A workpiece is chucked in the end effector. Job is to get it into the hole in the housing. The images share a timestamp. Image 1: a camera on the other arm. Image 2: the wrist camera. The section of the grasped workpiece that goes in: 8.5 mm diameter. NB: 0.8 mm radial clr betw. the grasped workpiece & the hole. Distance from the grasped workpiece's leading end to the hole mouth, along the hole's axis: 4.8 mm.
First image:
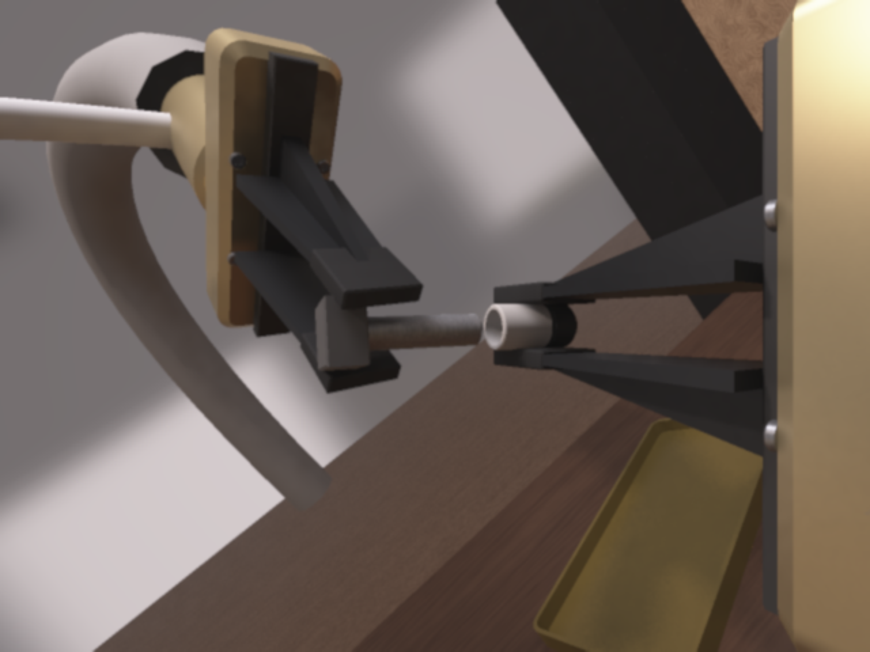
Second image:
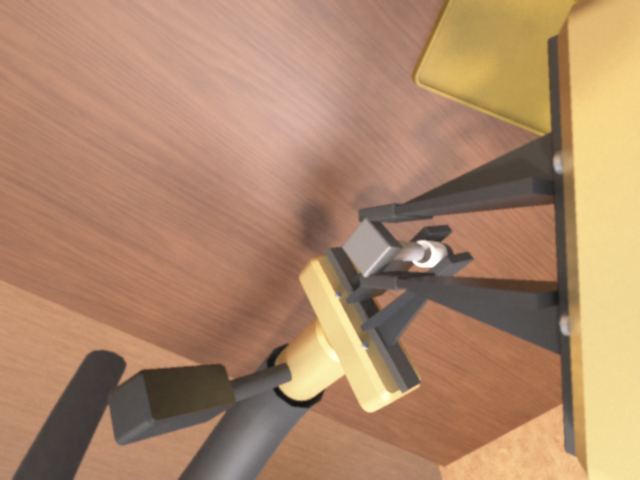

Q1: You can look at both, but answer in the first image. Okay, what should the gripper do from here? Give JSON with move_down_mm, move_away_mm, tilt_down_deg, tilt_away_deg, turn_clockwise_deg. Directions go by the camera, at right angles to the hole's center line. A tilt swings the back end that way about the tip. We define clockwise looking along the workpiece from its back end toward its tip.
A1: {"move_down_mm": -0.5, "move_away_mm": -0.1, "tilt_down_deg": 0, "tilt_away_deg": 0, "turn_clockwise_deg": 0}
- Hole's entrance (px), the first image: (493, 327)
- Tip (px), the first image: (477, 329)
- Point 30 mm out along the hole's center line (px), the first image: (386, 330)
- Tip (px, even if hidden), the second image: (416, 251)
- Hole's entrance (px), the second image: (421, 253)
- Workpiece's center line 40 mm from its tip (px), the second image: (366, 247)
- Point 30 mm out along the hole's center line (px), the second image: (387, 250)
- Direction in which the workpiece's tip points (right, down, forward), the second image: [0.68, 0.07, 0.73]
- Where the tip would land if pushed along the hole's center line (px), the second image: (421, 252)
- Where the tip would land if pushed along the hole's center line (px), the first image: (493, 329)
